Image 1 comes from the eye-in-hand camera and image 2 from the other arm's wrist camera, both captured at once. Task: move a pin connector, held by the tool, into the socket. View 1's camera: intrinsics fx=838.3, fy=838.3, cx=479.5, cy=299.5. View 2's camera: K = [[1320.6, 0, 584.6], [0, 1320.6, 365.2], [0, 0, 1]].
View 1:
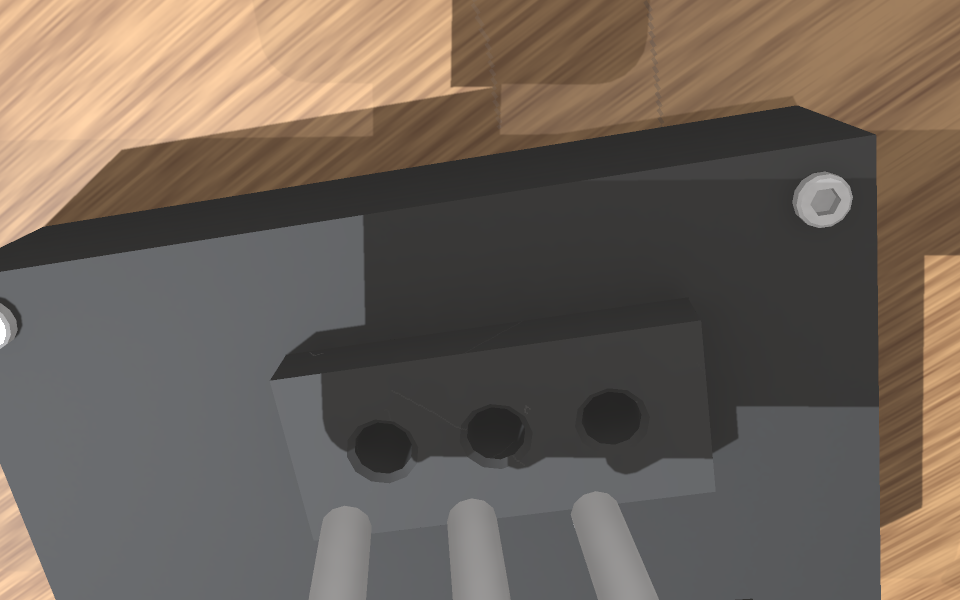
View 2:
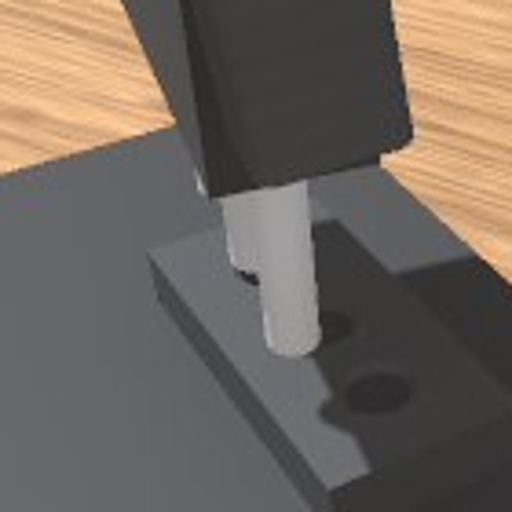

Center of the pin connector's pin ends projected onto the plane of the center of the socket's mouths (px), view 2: (267, 322)
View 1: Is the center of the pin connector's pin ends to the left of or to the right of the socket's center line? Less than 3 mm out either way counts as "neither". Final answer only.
neither
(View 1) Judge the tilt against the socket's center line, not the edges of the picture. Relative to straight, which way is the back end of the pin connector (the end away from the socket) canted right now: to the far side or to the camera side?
Camera side
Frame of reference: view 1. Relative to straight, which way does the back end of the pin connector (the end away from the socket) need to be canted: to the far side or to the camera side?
Far side
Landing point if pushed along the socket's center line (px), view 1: (475, 476)
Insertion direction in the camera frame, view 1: [0.04, -0.34, 0.94]
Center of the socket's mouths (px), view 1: (495, 437)
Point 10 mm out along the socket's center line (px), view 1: (494, 490)
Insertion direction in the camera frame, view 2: [-0.01, 0.78, 0.63]
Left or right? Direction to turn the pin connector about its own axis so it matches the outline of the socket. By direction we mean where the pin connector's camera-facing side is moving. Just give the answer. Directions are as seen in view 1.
Left
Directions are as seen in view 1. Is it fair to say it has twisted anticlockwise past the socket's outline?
No
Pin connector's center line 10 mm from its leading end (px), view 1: (480, 586)
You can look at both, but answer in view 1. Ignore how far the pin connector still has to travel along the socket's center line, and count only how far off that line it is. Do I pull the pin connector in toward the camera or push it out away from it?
Pull it in toward the camera, 5 mm.
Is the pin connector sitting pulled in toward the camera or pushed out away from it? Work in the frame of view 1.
Pushed out away from the camera, 5 mm.
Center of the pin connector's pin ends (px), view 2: (255, 256)
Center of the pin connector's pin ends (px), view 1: (472, 520)
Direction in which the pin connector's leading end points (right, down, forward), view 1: [-0.08, -0.31, 0.95]
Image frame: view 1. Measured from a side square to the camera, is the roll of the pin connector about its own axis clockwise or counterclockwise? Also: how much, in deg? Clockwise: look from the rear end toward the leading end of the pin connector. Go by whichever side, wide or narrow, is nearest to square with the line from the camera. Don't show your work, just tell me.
Clockwise, 5°
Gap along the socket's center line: 8 mm
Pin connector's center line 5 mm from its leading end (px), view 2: (250, 214)
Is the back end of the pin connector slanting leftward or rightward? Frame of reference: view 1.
It slants rightward.
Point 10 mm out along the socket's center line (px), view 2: (307, 237)
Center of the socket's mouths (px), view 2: (320, 322)
